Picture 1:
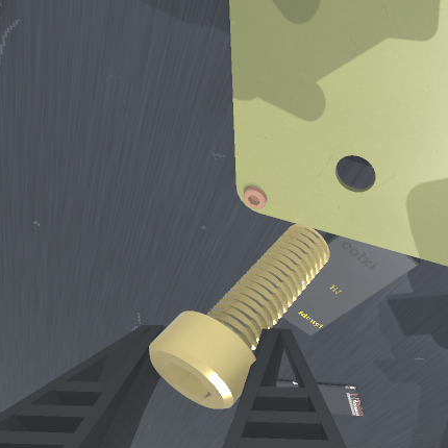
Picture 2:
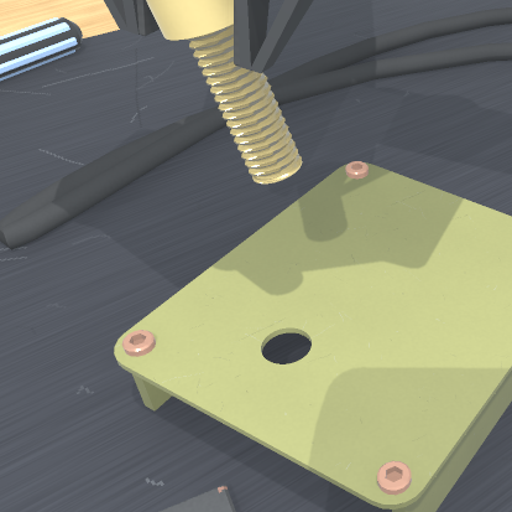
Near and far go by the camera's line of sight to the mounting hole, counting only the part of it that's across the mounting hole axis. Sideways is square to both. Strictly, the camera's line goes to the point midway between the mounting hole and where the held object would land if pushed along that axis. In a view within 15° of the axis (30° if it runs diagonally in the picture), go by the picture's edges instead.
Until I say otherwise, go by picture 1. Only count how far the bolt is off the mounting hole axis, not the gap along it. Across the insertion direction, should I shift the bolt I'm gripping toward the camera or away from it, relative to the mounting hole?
I should shift it away from the camera.

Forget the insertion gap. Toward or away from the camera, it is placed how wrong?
Too much toward the camera

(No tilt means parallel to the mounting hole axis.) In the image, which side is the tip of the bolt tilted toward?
Right

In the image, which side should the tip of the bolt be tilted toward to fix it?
Left

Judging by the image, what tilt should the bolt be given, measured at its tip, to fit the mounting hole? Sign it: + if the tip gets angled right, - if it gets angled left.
-15°

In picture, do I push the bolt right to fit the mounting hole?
Yes

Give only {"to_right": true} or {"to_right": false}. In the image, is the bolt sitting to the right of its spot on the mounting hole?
{"to_right": false}
